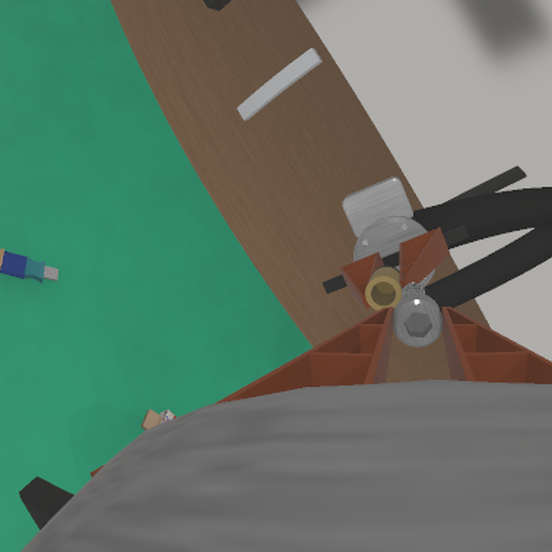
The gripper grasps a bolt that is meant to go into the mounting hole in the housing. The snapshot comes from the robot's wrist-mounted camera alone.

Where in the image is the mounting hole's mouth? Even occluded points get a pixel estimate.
(383, 294)

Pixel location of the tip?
(413, 294)

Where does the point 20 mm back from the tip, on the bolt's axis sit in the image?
(415, 304)

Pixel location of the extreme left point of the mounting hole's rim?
(370, 294)

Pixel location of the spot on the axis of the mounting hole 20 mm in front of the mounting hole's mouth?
(380, 304)

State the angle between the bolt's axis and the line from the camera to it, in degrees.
14

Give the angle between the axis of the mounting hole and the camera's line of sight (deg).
14

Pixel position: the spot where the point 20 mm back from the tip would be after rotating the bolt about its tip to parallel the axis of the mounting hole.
(413, 304)

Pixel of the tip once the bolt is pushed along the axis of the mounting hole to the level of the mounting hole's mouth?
(413, 293)

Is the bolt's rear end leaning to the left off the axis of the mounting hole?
No

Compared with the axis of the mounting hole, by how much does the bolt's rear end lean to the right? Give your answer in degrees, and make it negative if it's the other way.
+2

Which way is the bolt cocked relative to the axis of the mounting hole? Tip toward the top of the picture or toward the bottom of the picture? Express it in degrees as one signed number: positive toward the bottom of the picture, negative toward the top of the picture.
0
